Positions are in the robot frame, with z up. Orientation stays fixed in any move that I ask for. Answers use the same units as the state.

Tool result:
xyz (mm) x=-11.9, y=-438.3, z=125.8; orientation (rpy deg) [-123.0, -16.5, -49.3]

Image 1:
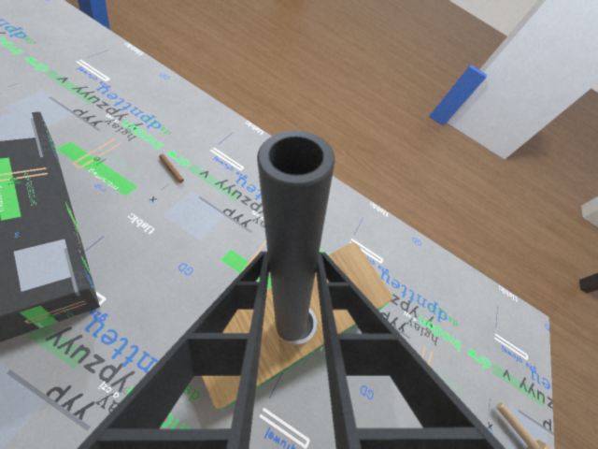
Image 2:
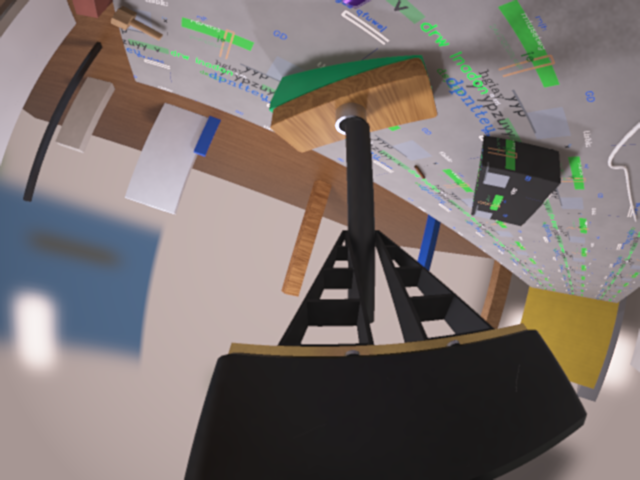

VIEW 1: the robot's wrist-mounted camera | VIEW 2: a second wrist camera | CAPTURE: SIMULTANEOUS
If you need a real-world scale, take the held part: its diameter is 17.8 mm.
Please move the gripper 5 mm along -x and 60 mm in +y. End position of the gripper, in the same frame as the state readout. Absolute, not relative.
x=-16.9, y=-378.3, z=125.8
